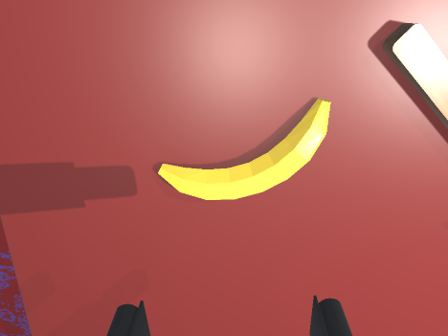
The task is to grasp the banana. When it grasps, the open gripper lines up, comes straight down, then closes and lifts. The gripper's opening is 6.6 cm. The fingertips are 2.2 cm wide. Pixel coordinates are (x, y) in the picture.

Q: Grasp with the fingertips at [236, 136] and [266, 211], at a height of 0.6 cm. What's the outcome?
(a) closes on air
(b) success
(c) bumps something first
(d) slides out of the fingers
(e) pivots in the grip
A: b
